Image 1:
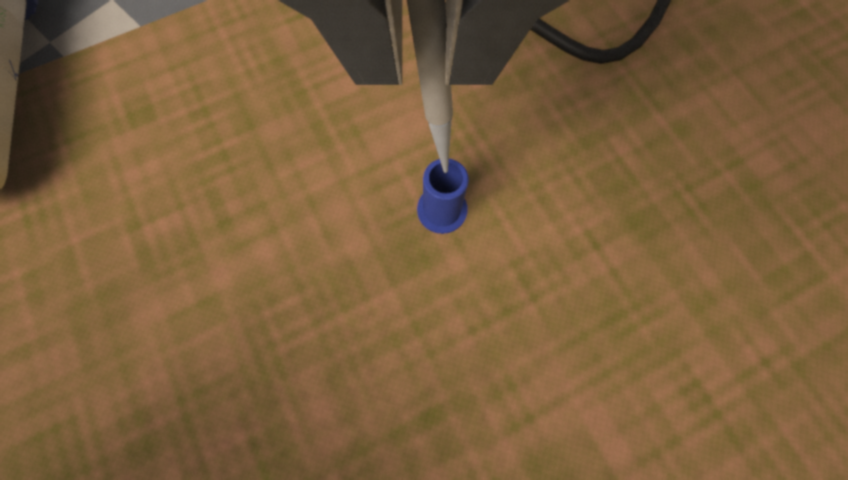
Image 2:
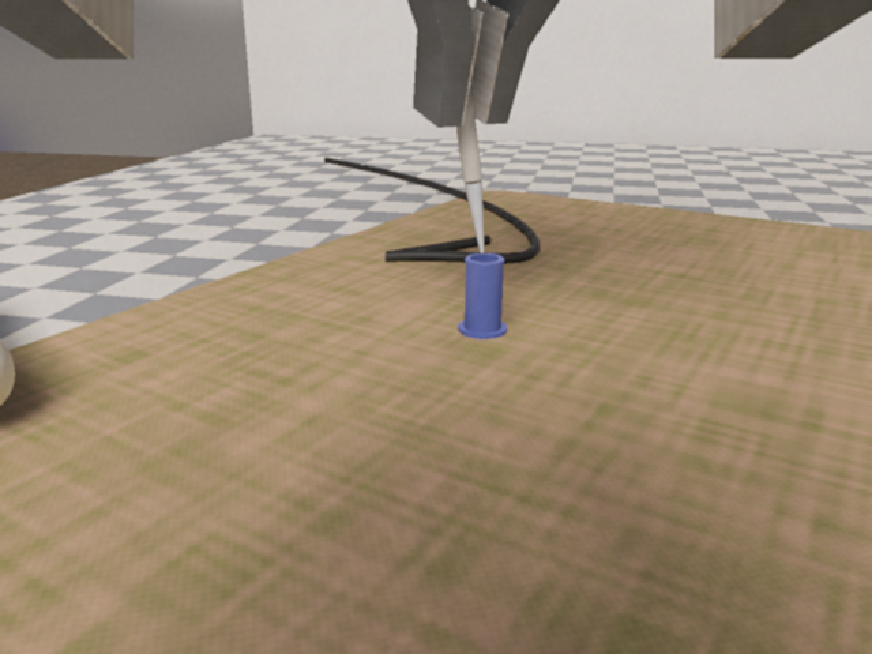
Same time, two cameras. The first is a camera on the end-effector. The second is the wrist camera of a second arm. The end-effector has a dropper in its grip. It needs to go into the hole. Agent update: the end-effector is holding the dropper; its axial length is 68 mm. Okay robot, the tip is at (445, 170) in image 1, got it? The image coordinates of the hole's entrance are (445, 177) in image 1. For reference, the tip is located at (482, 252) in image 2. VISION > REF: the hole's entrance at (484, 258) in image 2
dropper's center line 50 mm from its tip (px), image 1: (426, 8)
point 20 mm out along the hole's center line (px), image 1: (450, 140)
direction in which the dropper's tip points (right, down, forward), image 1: [0.11, 0.38, 0.92]
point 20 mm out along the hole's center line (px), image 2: (486, 196)
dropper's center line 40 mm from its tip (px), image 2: (465, 125)
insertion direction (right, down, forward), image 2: [0.00, 0.93, 0.36]
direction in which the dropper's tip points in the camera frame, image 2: [0.15, 0.94, 0.32]
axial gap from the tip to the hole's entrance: 1.5 mm
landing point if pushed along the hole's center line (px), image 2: (481, 257)
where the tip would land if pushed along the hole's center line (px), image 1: (445, 173)
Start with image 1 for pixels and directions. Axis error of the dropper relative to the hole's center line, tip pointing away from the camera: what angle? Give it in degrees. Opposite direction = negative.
-5
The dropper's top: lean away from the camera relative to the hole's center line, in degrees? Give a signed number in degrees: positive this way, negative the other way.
+5
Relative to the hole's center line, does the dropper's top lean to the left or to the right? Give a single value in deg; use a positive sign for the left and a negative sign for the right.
+7
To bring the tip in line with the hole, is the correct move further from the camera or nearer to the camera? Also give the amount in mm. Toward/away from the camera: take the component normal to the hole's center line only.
nearer, 1.4 mm
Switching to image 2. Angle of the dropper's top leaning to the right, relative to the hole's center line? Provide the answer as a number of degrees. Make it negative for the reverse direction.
-9
